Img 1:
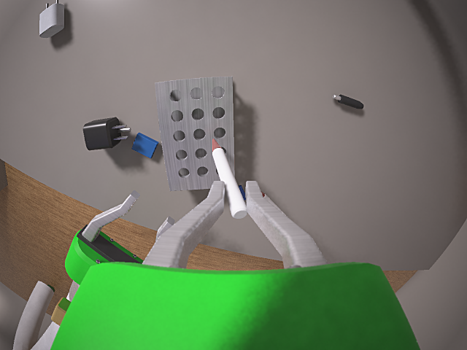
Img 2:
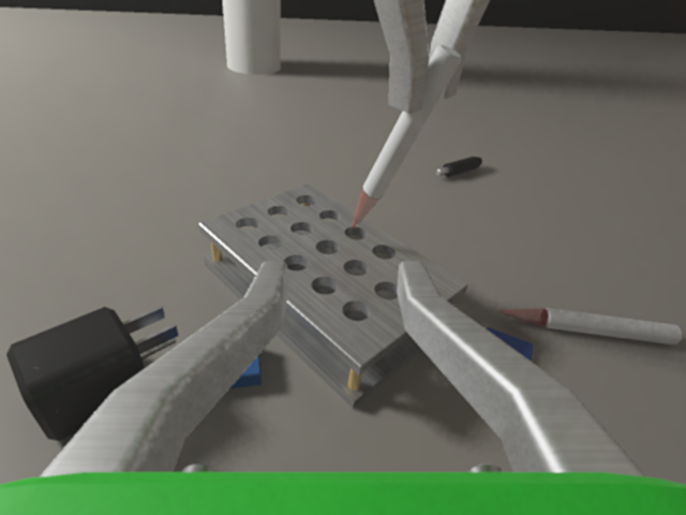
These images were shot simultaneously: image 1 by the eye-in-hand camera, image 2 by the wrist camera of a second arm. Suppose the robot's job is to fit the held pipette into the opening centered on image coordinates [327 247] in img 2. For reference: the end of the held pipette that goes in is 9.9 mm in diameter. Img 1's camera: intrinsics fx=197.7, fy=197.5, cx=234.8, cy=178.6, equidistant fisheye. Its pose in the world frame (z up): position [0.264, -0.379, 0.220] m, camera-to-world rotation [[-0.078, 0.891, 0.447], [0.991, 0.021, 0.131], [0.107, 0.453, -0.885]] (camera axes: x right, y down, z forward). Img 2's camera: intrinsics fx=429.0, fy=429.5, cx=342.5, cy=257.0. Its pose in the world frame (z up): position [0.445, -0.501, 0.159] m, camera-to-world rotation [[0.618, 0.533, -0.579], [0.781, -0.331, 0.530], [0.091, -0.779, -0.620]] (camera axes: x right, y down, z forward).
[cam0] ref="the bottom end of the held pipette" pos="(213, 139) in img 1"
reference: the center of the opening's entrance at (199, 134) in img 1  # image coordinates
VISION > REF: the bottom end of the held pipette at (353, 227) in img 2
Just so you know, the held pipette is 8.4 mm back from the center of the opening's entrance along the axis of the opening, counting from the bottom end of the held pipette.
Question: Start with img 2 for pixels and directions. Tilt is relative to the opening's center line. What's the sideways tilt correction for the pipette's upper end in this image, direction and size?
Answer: Left, 17.4°
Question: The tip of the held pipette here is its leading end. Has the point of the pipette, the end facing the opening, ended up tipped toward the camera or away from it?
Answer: Away from it
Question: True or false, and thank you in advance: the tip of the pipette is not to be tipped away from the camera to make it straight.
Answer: True
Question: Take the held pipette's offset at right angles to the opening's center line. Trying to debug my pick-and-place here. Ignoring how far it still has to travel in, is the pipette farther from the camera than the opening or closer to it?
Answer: Farther
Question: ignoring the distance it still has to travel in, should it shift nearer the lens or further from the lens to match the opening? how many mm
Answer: nearer the lens, 8 mm
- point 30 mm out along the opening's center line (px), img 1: (197, 143)
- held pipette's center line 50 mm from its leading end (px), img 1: (225, 172)
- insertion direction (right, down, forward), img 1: [-0.11, -0.45, 0.89]
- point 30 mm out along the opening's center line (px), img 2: (332, 195)
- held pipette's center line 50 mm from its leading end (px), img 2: (398, 144)
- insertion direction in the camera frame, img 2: [-0.09, 0.78, 0.62]
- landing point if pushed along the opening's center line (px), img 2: (351, 240)
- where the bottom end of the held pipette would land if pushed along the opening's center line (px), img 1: (213, 137)
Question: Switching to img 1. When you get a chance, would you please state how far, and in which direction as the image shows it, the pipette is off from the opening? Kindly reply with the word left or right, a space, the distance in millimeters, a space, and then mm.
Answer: right 14 mm
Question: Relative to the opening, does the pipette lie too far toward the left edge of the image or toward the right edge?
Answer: It lies too far toward the right edge.
